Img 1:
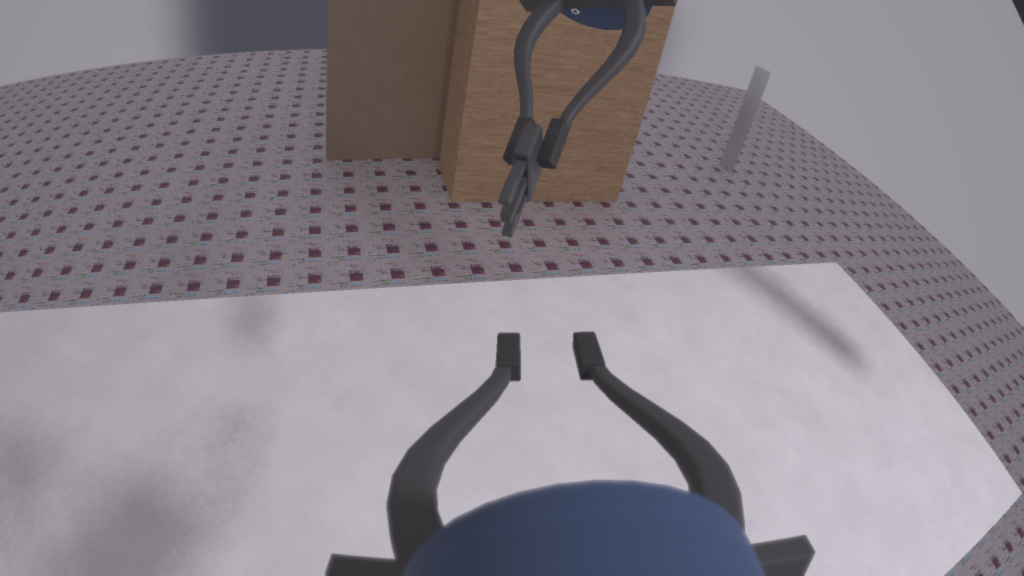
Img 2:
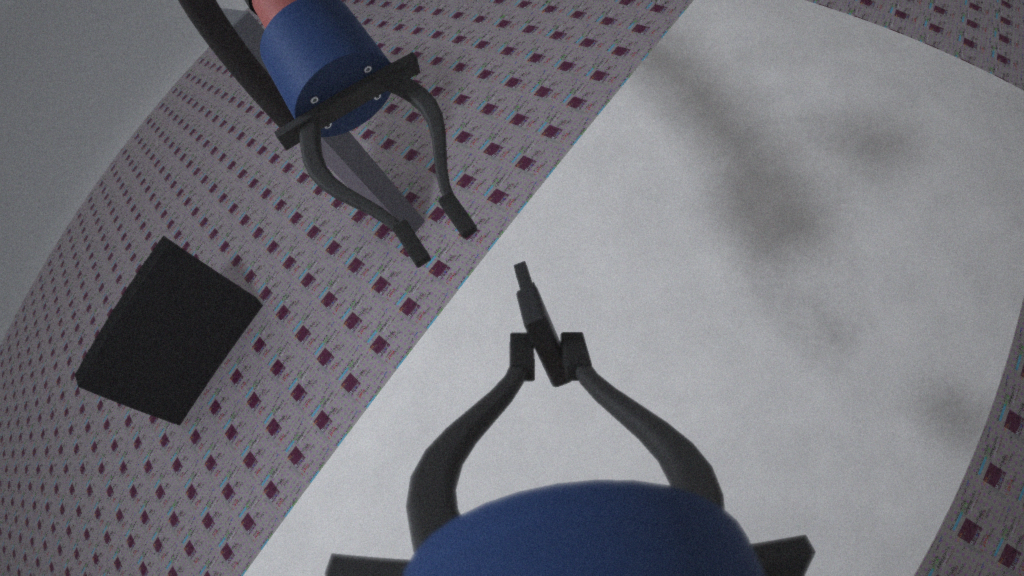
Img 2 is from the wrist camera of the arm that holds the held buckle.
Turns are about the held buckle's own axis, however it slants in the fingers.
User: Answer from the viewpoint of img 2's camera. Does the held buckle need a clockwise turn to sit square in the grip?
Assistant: Yes

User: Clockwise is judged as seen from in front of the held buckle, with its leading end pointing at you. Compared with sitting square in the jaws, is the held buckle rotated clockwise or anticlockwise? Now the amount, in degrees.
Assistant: Clockwise, 20°

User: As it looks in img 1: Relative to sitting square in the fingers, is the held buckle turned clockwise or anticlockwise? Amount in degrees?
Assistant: Clockwise, 20°

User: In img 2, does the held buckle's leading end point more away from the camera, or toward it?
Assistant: Away

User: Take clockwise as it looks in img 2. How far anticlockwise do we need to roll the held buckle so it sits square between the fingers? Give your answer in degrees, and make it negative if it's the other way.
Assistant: -20
